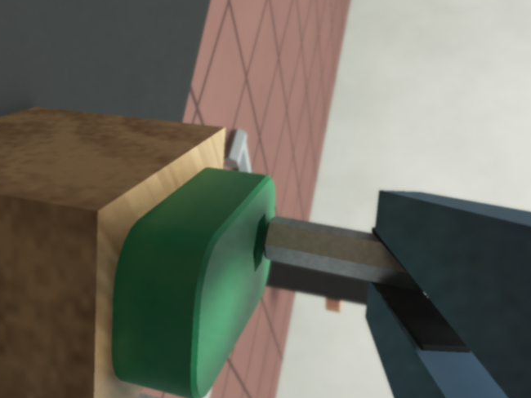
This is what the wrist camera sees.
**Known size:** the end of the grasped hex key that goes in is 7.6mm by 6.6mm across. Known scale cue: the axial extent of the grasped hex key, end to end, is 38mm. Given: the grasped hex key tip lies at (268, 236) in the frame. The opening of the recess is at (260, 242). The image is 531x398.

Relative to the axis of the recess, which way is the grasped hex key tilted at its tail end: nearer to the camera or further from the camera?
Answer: Nearer
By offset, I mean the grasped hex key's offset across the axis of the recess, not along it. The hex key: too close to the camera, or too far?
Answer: Too far
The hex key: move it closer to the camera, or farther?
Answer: Closer
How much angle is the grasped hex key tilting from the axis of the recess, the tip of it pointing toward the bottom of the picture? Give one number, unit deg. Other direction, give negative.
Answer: -2
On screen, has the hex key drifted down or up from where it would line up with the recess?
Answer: Up
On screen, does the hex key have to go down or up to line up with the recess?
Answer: Down
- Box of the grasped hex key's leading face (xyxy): [263, 218, 273, 254]
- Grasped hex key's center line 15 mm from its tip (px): (360, 254)
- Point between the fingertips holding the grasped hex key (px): (388, 251)
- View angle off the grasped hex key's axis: 78°
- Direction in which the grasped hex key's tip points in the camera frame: [-0.90, -0.13, 0.43]
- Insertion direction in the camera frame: [-0.91, -0.11, 0.39]
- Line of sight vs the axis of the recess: 80°
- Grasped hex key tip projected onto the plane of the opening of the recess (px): (266, 236)
